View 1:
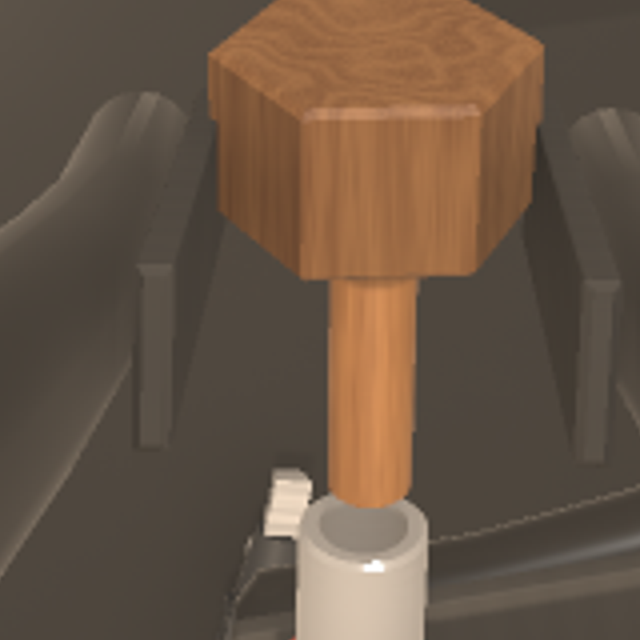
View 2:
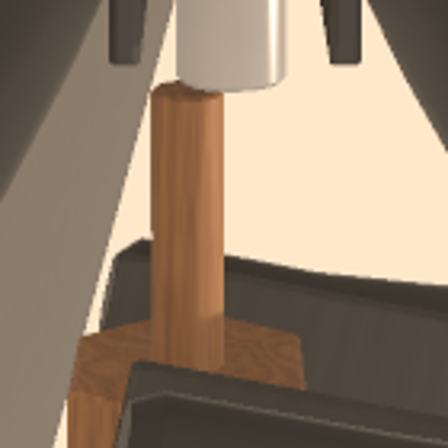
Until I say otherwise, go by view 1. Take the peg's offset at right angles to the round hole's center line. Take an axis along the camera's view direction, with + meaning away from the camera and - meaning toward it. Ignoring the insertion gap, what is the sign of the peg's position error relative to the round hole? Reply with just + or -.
+
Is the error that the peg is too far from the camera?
Yes
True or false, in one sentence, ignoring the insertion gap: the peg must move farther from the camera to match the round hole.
False, it must not move farther from the camera.
